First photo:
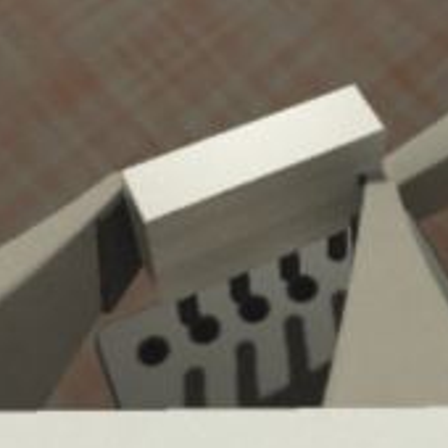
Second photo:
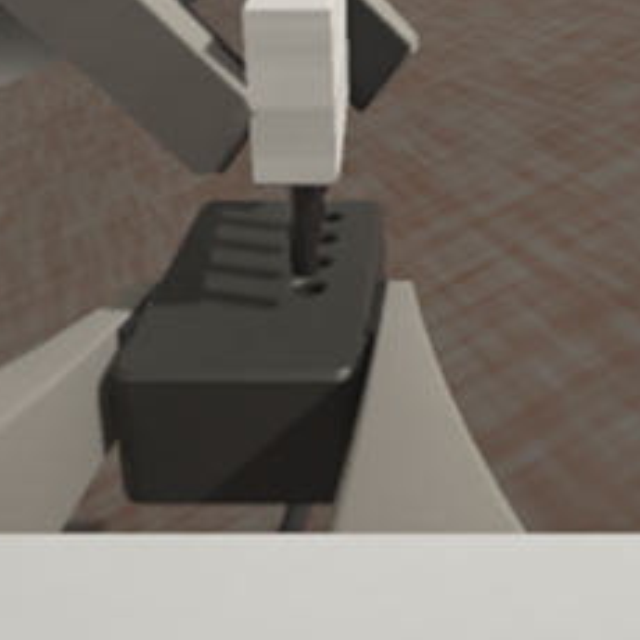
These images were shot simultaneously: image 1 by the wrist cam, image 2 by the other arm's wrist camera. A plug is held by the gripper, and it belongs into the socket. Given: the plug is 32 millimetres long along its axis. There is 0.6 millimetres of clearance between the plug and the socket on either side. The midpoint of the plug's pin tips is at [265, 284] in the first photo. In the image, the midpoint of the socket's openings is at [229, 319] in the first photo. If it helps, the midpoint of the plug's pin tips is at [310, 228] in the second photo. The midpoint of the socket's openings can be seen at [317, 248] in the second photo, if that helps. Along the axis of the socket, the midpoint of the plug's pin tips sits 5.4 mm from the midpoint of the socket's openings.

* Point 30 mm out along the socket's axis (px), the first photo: [204, 205]
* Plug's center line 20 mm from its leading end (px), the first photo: [259, 205]
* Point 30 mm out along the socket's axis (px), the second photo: [308, 24]
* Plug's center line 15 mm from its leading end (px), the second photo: [305, 115]
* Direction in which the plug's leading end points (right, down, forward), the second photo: [0.00, 0.92, 0.39]
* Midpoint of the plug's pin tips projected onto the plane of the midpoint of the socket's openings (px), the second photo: [312, 268]
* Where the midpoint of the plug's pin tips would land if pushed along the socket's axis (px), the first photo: [268, 302]
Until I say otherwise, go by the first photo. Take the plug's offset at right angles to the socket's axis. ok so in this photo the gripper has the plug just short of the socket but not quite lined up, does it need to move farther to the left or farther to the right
farther to the left
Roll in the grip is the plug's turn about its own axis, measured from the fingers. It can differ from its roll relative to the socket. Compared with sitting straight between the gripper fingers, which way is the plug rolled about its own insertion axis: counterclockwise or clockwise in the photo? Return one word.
counterclockwise
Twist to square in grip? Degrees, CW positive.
+29°
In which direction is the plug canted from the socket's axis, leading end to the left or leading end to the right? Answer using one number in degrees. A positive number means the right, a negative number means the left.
-3
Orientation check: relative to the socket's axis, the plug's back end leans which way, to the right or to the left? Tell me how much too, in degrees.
3° right
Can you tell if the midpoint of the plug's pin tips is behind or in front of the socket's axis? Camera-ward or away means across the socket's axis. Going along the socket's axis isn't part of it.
Behind
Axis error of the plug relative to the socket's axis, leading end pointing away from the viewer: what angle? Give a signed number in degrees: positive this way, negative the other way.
-1
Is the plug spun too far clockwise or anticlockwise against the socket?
anticlockwise
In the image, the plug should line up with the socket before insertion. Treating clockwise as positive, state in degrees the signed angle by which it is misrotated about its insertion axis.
-3°
